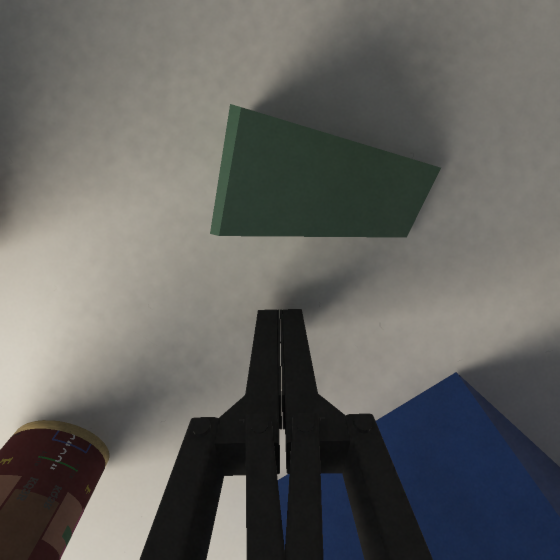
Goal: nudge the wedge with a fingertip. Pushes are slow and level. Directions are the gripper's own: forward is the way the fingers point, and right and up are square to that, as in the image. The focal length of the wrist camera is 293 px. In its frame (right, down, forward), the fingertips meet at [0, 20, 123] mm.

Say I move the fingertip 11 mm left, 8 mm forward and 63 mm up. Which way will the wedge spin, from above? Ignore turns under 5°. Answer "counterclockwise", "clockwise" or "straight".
clockwise

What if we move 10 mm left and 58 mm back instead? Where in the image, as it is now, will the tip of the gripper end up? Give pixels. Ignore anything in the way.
[243, 487]

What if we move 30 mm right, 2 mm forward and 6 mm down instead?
[348, 332]
